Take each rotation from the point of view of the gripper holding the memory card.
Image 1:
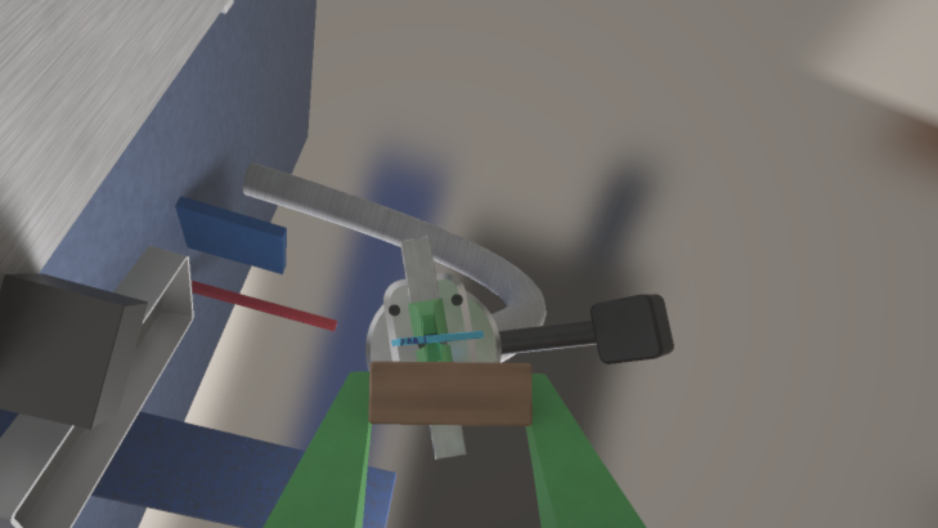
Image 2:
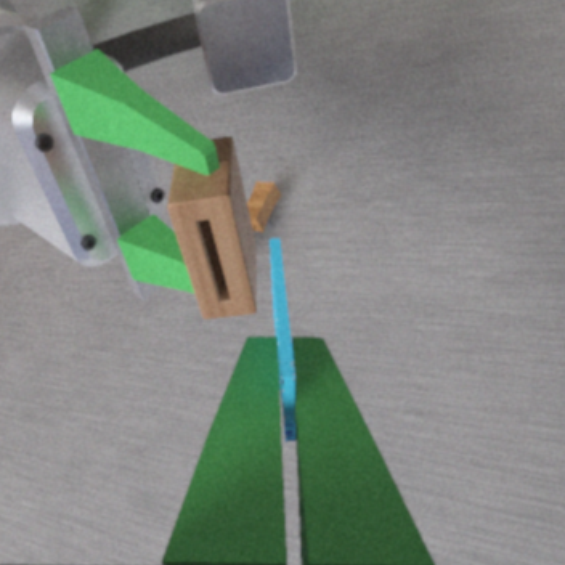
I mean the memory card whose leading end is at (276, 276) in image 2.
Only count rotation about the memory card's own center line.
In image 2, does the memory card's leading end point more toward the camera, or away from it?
Away
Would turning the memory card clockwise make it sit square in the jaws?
Yes
